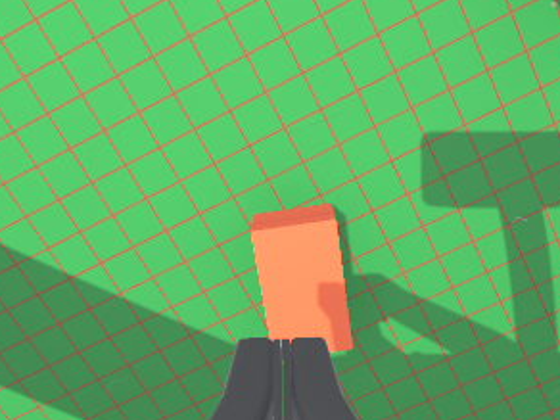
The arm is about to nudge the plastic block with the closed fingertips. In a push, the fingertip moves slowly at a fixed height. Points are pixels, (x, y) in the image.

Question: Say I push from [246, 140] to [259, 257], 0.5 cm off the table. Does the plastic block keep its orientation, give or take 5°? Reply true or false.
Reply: false
